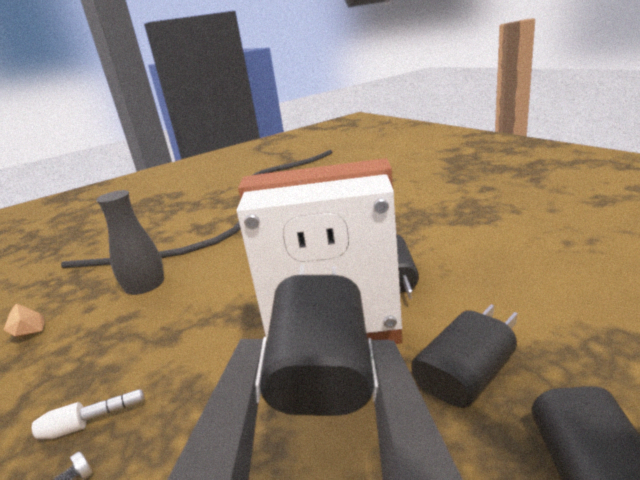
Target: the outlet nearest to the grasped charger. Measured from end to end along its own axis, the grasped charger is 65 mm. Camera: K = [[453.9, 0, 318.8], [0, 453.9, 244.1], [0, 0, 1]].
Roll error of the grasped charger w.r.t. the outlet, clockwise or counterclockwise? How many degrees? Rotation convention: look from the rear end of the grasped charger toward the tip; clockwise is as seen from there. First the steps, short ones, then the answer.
Across its tip, its midline runs from [300, 271] to [335, 272]
Matched to the outlet, that would run from [300, 274] to [335, 270]
So it's rolled about 8° clockwise
So: clockwise, 8 degrees

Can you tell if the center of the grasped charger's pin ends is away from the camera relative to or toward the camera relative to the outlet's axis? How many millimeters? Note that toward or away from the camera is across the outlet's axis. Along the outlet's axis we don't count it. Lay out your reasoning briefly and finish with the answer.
Tip at [317, 272], outlet at [316, 238]
Gap along the axis ≈ 18.7 mm
Pushed straight in, it lands at [318, 250]
Its miss has a component of 12.3 px away from the camera
Scale that way ≈ 2.05 px/mm
Offset = 12.3 / 2.05 = 6.0 mm
So: away, 6.0 mm

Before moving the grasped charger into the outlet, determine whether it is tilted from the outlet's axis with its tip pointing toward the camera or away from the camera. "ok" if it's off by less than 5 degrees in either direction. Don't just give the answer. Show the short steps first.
If it were straight, the grasped charger would be seen about 30° from end-on
It's seen about 30° from end-on
Its rear end leans 30 - 30 = 0°
So: ok
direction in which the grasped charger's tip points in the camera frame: [0.00, -0.45, 0.89]
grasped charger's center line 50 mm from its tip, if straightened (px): [317, 355]
